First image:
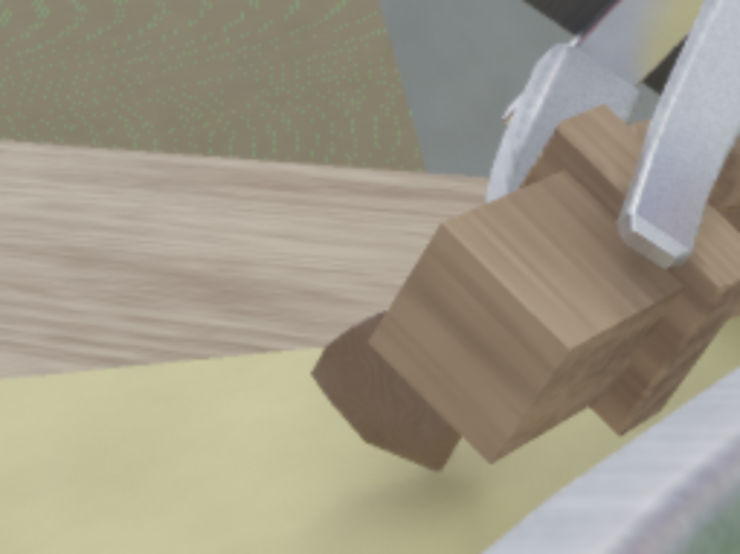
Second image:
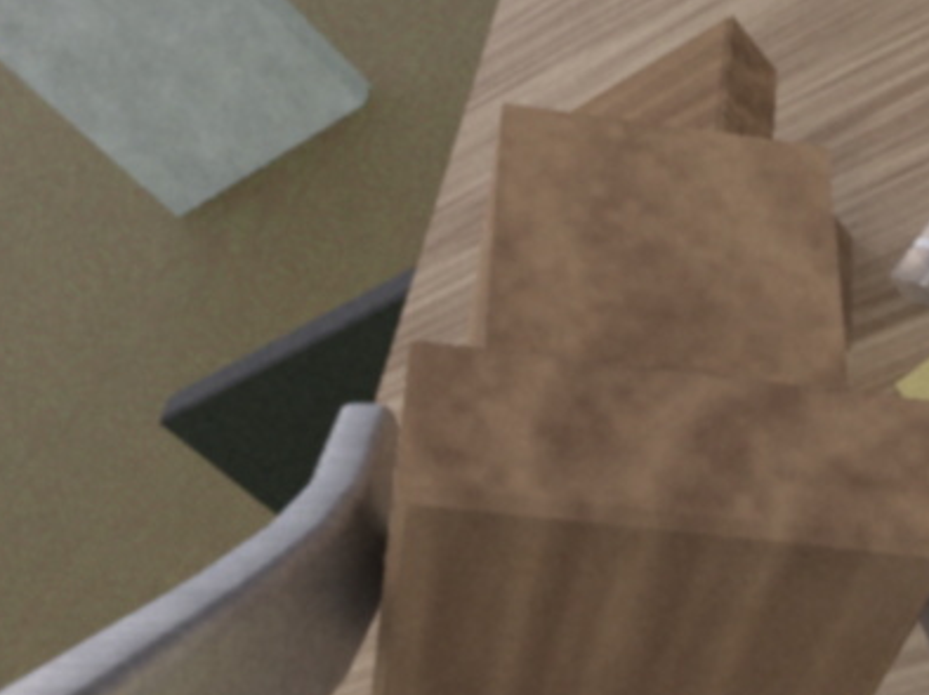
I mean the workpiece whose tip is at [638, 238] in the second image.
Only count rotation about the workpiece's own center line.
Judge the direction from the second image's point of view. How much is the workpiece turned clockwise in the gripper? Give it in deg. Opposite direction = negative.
10

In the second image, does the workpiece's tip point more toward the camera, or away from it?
away
